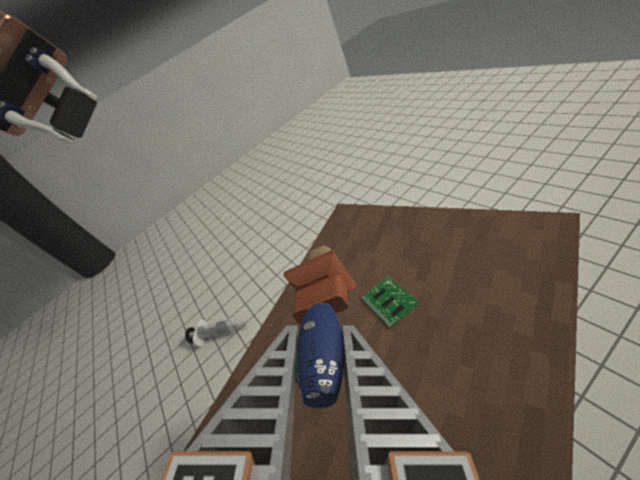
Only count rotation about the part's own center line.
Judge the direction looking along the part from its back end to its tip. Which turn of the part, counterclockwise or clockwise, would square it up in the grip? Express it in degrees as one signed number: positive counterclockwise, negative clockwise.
-30
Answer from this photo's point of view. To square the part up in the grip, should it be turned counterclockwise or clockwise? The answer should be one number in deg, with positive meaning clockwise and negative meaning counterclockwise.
30
